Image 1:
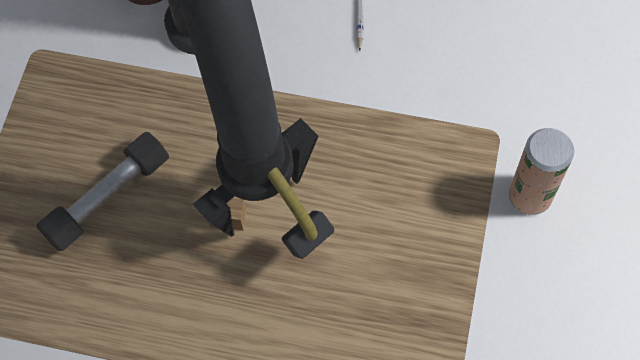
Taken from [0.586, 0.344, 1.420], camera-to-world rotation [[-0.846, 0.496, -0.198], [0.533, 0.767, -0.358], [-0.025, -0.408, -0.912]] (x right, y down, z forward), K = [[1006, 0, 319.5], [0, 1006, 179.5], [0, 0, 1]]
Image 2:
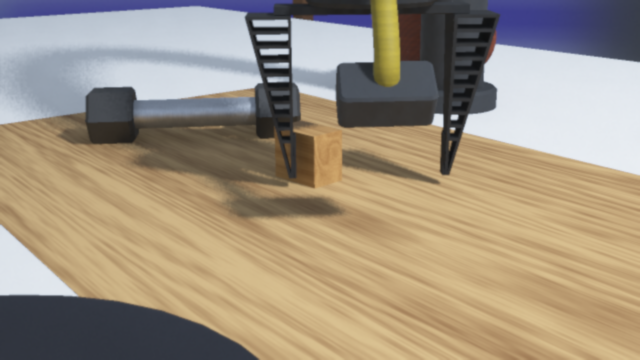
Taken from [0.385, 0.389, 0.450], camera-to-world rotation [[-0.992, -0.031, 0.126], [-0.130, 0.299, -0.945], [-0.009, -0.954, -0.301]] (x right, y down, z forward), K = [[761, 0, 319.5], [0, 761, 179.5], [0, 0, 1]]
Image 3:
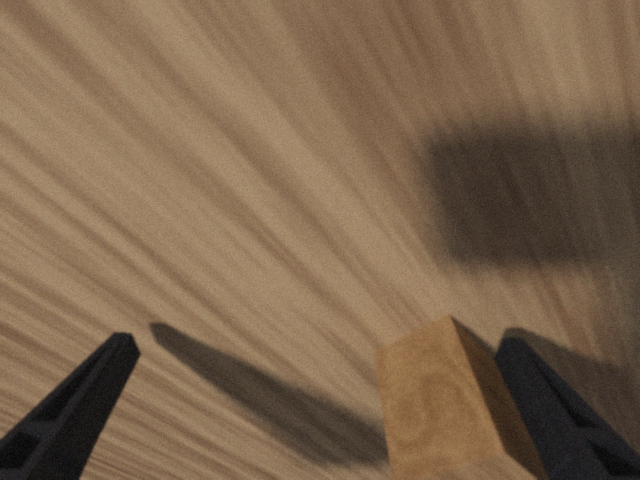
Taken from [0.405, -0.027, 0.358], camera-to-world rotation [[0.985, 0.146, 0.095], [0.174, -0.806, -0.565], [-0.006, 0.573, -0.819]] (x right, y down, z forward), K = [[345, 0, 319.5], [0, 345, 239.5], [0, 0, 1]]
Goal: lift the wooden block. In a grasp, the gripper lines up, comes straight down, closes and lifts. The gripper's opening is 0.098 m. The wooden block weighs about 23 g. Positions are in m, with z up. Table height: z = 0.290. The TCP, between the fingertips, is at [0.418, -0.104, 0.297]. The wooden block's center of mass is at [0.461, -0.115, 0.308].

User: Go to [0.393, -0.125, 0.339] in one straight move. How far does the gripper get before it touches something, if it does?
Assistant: About 0.004 m
